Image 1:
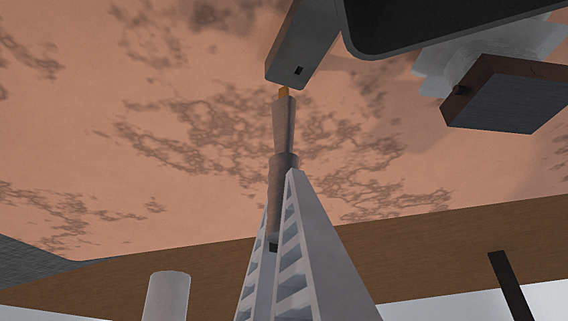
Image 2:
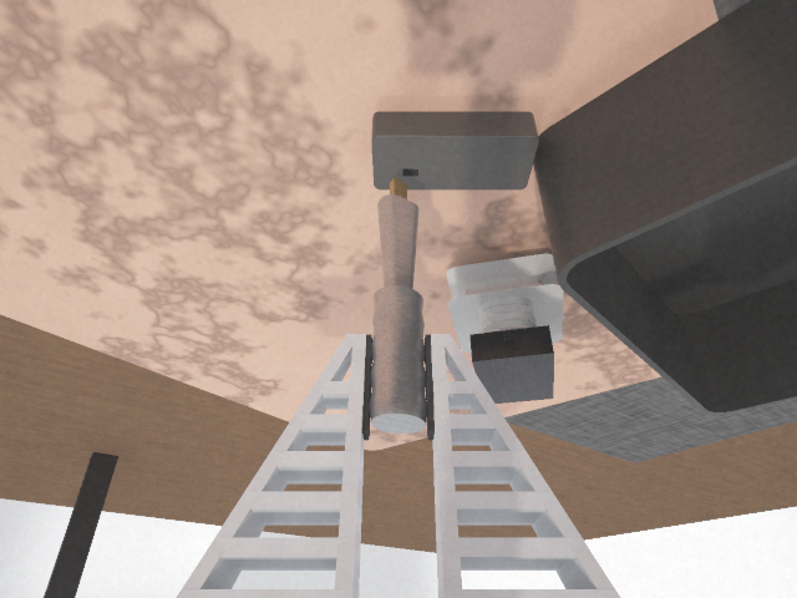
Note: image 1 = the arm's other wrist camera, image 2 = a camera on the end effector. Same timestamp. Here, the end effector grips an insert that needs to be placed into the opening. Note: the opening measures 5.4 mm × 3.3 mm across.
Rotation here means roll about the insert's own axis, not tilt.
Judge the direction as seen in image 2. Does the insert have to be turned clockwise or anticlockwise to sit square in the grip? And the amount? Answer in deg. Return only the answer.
31 deg anticlockwise

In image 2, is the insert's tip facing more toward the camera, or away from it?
Away

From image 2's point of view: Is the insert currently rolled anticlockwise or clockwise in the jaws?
Clockwise
